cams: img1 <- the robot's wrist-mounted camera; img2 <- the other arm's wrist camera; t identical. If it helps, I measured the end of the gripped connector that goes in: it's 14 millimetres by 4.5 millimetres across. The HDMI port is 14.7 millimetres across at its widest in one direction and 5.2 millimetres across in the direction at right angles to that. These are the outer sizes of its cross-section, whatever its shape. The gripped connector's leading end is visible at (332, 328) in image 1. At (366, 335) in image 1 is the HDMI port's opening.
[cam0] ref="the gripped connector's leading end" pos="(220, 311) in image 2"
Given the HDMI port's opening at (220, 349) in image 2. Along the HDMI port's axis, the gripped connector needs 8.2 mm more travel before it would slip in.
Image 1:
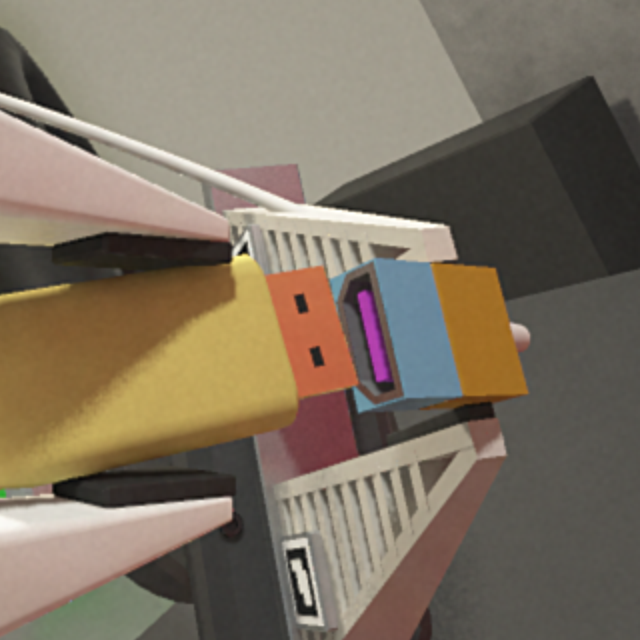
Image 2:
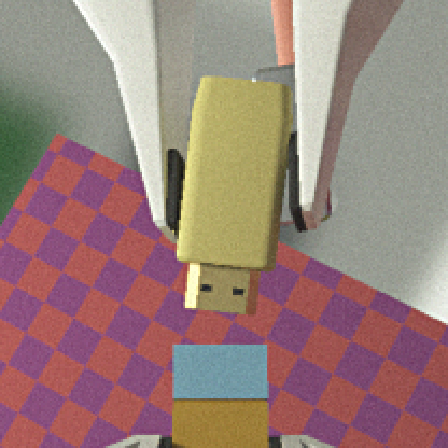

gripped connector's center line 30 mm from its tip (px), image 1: (84, 378)
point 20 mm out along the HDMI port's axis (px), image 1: (238, 333)
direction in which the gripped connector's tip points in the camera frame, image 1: [0.93, -0.17, 0.32]
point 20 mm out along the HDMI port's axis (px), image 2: (220, 250)
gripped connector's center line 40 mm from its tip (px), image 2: (243, 105)
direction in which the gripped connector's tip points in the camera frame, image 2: [-0.11, 0.99, 0.08]
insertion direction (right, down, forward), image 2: [0.00, 0.98, -0.21]
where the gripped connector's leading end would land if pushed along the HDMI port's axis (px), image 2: (220, 352)
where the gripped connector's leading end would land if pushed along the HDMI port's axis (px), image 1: (381, 329)
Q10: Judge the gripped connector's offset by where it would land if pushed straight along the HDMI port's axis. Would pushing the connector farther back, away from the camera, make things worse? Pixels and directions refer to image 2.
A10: Yes
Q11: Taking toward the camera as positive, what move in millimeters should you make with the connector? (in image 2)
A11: 2.5 mm
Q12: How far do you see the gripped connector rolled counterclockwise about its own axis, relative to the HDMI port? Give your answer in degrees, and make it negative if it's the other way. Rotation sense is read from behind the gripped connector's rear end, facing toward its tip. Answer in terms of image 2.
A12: -1.0
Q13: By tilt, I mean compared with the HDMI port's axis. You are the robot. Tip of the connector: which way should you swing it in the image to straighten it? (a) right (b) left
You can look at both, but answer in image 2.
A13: a
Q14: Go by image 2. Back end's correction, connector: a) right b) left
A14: b
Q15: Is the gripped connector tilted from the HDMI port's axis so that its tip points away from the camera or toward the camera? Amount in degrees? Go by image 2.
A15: away, 16.5 degrees
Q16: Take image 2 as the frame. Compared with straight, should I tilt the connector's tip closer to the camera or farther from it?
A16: Closer to the camera.
